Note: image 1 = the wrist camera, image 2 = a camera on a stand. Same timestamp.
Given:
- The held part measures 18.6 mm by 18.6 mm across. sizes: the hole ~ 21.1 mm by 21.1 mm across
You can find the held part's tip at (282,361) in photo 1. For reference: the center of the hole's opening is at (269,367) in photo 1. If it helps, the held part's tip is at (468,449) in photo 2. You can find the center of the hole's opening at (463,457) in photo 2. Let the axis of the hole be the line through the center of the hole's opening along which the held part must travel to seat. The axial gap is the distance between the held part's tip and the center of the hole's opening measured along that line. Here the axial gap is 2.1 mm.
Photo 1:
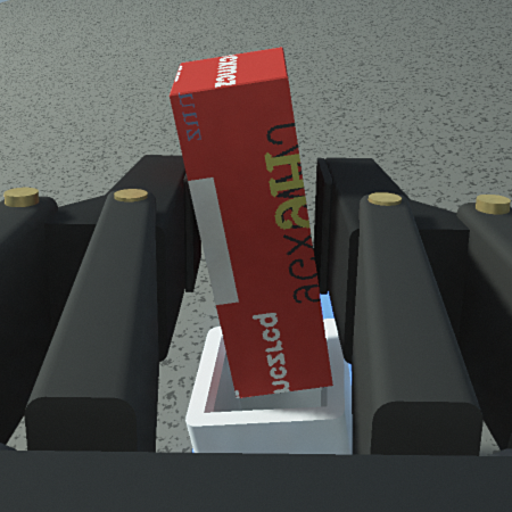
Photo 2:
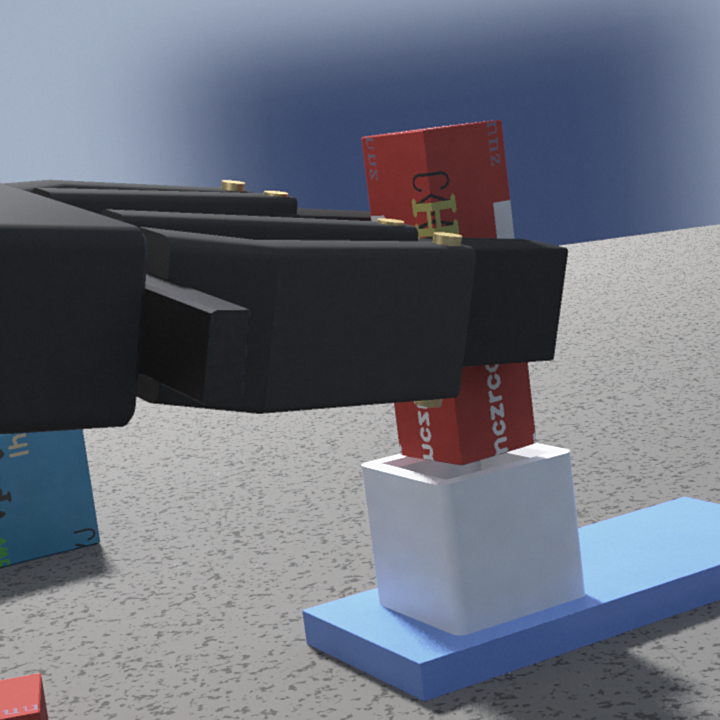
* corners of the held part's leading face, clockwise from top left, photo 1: (238,339), (324,327), (333,386), (236,399)
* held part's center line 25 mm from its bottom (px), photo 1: (263,255)
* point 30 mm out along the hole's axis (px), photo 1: (245,242)
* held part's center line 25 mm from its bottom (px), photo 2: (453,321)
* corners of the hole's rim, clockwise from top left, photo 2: (389,462), (477,440), (540,452), (448,477)
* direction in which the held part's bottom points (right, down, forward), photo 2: [0.12, 0.98, 0.15]
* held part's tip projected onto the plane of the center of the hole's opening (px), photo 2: (469,460)
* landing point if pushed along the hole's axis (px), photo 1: (284,369)

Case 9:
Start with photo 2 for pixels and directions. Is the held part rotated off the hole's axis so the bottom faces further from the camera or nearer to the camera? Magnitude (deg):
0°

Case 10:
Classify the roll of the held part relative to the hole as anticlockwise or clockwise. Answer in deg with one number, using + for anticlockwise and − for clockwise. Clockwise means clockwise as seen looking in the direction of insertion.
6

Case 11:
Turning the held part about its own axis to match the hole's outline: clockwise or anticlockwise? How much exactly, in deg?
6° clockwise

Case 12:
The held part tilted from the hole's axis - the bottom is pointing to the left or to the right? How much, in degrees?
0°

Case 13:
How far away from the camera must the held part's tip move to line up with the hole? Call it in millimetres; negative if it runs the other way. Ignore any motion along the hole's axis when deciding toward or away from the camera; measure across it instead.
3.1
